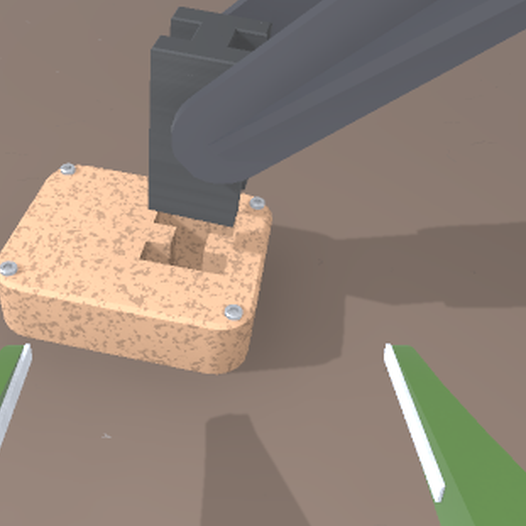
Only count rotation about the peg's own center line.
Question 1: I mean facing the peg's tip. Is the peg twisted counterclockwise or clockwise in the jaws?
Counterclockwise
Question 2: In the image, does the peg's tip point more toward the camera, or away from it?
Away
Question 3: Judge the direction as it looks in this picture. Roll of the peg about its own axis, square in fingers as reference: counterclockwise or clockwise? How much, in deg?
14 deg clockwise
